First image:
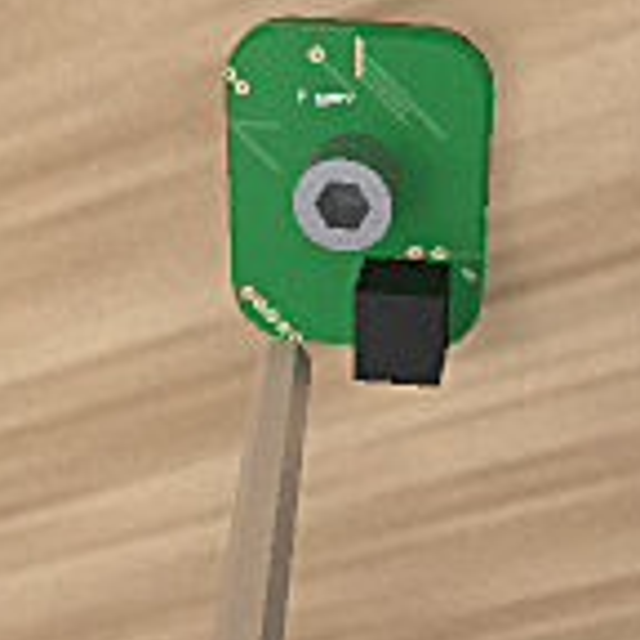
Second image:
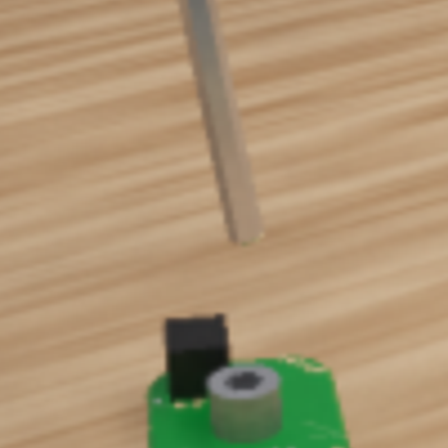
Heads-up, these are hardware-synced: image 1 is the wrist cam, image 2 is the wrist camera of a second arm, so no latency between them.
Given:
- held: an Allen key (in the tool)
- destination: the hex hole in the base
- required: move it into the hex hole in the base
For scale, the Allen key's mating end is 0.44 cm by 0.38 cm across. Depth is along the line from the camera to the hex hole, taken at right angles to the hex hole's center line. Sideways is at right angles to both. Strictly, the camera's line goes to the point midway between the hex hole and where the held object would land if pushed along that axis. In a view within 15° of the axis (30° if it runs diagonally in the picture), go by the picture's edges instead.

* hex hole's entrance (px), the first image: [342, 206]
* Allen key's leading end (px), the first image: [285, 358]
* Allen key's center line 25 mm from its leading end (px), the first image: [255, 577]
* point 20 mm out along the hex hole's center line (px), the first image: [298, 314]
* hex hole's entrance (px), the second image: [243, 381]
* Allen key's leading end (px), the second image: [247, 238]
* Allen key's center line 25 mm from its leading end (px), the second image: [205, 41]
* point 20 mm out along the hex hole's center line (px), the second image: [231, 230]
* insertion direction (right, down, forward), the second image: [0.06, 0.92, 0.38]
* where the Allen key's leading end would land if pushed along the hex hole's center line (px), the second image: [256, 356]
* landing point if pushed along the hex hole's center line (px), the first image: [320, 268]

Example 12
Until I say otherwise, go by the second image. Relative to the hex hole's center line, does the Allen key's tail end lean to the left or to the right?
left

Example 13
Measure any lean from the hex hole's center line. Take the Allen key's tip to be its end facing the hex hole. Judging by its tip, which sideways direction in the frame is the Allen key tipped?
Right

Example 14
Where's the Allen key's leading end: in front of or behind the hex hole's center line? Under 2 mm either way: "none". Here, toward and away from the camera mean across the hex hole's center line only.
behind

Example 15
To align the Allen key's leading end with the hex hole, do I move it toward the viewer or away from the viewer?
toward

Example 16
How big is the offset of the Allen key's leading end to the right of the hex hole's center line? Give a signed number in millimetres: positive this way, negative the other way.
1.7

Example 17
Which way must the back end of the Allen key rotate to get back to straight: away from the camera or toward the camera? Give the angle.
Toward the camera, 4°

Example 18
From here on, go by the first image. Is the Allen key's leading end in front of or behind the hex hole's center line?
behind

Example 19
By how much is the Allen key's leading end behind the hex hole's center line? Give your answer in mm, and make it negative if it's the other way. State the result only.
6.5
